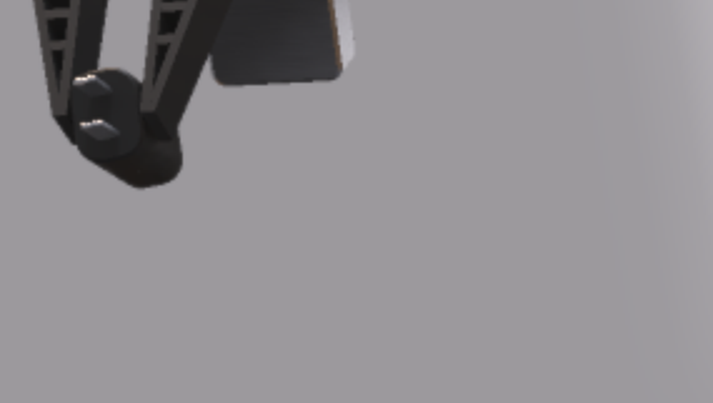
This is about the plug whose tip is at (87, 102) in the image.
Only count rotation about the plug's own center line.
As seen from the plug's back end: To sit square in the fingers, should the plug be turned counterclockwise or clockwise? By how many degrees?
9 degrees counterclockwise
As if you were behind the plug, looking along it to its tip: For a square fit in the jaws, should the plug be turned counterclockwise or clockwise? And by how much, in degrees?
9 degrees counterclockwise
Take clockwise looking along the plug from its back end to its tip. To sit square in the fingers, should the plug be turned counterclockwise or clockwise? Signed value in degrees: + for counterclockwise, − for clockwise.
+9
